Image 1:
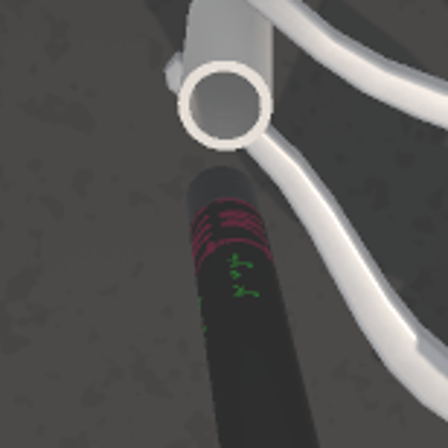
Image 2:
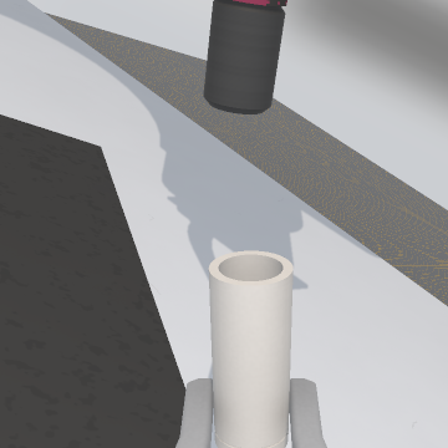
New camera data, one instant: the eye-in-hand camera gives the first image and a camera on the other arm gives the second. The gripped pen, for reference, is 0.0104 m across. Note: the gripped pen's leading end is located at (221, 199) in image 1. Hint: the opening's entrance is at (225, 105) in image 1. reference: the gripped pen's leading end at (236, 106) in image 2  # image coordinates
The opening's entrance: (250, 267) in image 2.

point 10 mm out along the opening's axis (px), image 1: (223, 132)
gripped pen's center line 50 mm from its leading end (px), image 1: (248, 338)
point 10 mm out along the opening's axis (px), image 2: (250, 212)
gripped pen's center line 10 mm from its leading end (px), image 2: (245, 36)
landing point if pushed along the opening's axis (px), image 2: (238, 271)
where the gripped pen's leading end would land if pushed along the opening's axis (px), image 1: (225, 122)
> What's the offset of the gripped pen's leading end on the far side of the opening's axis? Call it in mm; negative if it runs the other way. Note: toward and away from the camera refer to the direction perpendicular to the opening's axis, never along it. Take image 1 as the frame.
+2.7
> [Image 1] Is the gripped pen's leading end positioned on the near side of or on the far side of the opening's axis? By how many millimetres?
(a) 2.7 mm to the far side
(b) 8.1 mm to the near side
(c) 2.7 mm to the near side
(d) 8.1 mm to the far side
a
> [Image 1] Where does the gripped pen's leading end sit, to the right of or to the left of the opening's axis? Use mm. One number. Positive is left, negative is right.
-0.3
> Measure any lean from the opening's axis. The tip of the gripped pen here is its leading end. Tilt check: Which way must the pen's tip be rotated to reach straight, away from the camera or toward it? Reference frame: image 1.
The tip must be rotated 7° toward the camera.
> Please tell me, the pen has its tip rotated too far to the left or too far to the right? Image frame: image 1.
Too far to the left.
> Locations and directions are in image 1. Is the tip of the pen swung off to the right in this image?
No.
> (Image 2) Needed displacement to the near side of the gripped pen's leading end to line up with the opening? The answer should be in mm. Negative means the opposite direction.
-1.8
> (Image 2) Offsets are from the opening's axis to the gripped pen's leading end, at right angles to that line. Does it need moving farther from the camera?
Yes.
